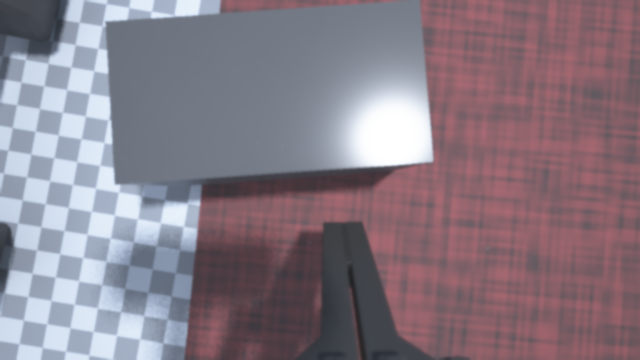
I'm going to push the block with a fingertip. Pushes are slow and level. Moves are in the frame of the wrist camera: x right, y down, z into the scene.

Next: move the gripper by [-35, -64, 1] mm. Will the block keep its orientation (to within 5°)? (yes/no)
yes

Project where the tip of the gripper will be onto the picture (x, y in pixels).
[256, 78]

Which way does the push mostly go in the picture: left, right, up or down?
up
